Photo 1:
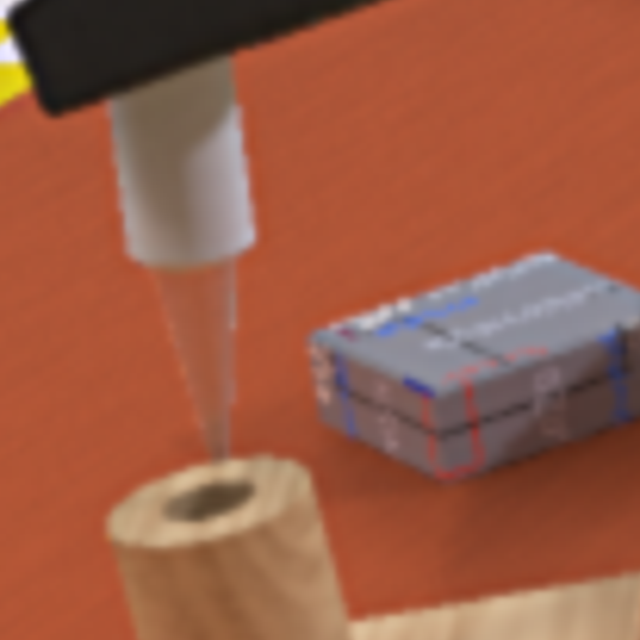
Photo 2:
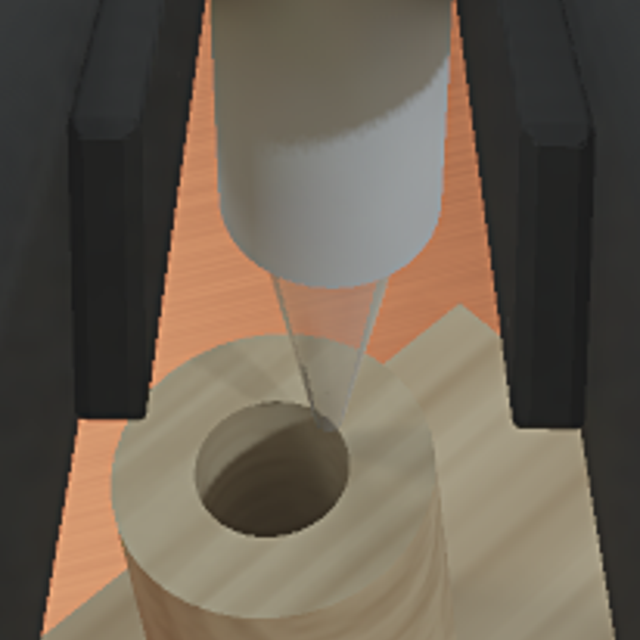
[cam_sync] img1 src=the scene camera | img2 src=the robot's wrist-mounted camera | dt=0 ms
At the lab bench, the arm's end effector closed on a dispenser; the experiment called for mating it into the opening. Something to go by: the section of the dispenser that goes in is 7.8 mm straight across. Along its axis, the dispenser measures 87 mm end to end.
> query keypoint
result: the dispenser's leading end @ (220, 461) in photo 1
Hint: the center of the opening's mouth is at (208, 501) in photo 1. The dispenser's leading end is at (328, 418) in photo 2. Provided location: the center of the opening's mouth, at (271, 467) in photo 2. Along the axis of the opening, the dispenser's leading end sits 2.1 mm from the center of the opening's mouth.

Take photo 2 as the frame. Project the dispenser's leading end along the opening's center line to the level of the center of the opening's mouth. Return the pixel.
(332, 442)

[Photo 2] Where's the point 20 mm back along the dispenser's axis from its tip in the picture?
(329, 193)

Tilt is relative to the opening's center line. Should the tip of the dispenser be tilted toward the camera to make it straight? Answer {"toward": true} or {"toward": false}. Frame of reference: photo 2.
{"toward": true}

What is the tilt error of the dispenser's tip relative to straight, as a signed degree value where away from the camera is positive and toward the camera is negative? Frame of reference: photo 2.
+5°

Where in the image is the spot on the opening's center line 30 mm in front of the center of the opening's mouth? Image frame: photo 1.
(121, 180)

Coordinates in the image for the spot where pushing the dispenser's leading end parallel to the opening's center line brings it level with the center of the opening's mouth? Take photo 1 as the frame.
(226, 483)

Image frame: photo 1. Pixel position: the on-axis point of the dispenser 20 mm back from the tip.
(191, 243)

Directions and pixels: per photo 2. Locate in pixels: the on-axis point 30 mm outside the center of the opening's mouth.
(200, 84)

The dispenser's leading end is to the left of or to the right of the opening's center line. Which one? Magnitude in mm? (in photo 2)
right, 4 mm

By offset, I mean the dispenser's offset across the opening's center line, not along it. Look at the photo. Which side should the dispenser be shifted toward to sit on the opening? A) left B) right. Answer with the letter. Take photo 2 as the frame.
A

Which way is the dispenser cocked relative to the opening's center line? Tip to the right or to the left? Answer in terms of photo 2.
left

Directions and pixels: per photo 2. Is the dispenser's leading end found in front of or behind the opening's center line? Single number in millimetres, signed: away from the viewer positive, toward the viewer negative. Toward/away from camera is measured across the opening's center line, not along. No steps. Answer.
1

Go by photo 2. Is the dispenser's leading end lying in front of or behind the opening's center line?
behind

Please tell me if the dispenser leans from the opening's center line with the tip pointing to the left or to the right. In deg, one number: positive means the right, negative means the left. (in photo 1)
-7
